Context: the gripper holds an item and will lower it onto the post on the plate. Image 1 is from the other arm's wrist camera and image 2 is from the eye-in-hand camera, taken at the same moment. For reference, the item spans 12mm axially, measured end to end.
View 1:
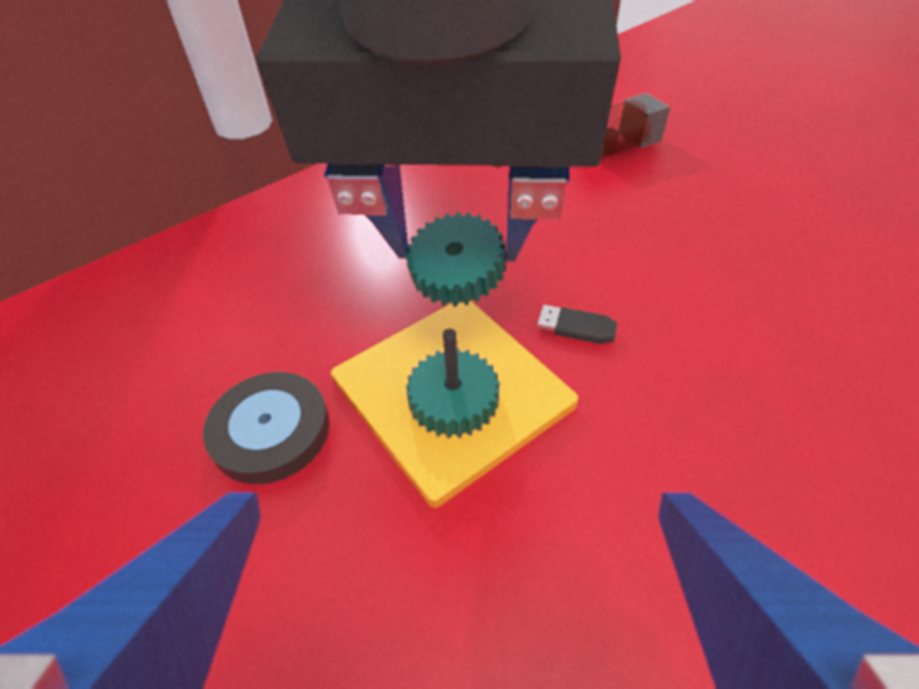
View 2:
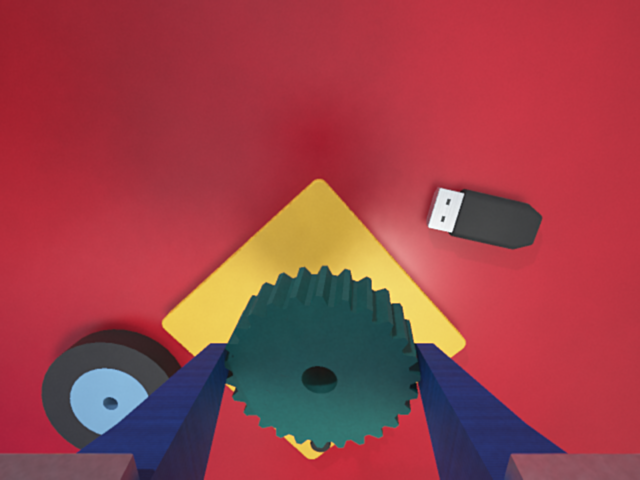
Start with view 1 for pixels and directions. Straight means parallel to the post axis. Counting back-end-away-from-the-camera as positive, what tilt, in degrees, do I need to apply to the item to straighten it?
9 degrees
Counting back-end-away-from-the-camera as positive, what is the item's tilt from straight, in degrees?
-9 degrees
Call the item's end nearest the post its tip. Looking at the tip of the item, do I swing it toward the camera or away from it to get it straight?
Toward
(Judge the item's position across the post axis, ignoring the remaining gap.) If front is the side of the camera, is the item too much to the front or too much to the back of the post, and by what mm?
Too much to the back, 33 mm.
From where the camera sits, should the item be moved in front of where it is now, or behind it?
in front
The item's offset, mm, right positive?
5 mm
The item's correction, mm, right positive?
-5 mm
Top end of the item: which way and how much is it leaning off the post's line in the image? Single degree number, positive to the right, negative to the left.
-7°
